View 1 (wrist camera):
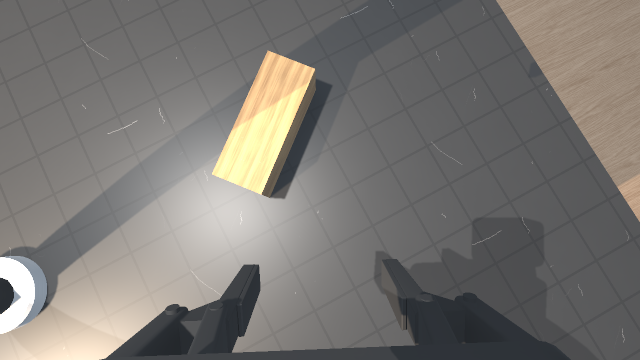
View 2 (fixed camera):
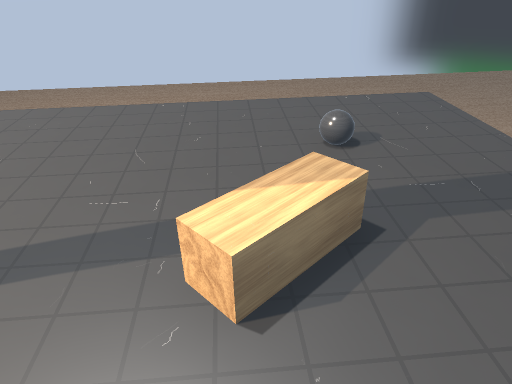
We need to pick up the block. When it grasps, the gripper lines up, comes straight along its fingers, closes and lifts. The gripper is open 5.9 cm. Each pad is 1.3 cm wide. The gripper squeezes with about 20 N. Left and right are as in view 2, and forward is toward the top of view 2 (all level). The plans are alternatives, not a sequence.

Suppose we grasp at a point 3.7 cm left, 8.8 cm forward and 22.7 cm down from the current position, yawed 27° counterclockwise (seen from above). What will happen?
It slips out as the fingers close.

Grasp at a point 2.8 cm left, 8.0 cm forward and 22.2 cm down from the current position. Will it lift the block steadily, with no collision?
No.

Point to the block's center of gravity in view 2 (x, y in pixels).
(281, 223)

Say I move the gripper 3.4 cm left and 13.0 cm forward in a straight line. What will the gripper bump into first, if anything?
Nothing
